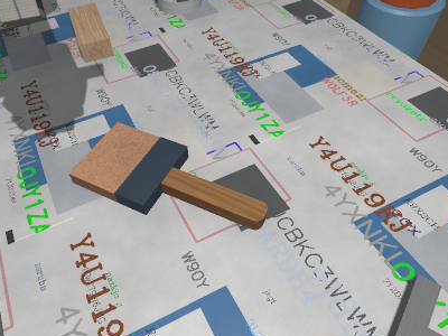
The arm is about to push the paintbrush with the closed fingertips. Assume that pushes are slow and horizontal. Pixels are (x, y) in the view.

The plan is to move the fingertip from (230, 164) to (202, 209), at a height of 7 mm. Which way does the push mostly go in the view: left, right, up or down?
down

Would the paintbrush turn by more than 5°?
Yes
